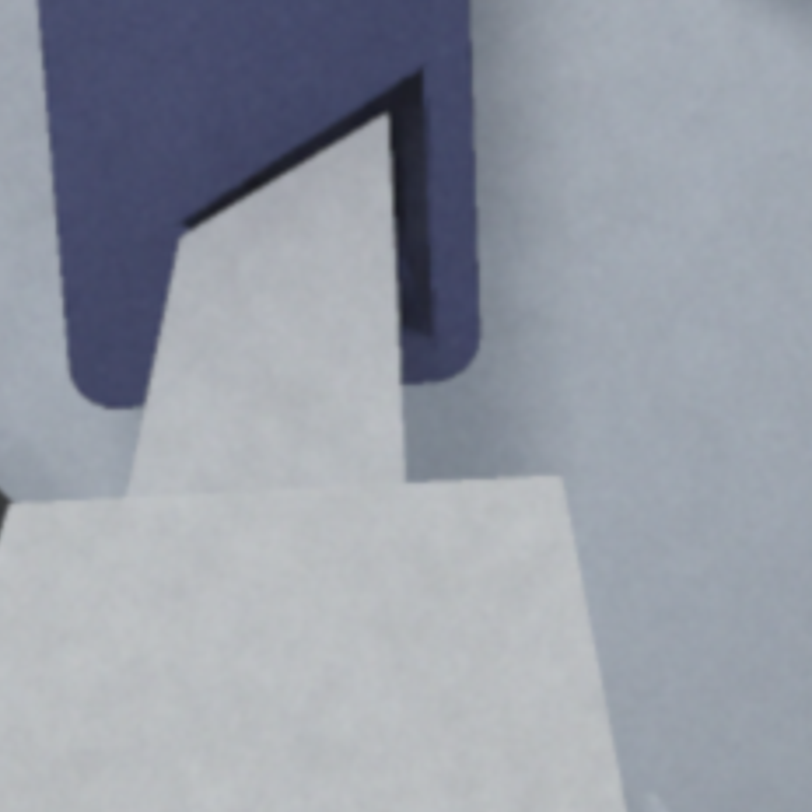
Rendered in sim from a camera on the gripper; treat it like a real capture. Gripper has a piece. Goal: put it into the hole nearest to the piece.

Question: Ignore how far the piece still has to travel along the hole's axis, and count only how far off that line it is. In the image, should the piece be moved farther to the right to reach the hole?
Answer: Yes

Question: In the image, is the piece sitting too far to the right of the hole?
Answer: No

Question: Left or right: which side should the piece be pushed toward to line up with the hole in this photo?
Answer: right

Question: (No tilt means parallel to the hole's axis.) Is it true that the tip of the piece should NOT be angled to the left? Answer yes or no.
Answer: no

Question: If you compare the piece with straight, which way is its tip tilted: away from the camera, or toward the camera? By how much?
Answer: Toward the camera, 5.6 degrees

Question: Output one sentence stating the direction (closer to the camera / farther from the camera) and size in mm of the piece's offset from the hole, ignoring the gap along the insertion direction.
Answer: The piece is 2.2 mm closer to the camera.
